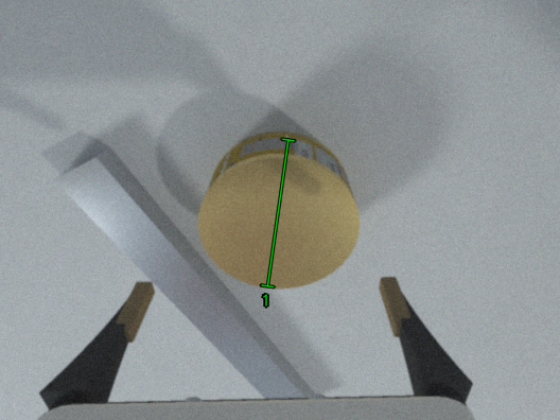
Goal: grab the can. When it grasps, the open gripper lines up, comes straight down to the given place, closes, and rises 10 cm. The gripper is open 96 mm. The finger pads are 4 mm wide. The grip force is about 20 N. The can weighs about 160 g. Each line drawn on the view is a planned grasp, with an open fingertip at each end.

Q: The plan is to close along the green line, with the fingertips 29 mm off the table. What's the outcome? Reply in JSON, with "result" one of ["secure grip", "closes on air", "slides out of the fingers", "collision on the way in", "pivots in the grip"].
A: {"result": "secure grip"}
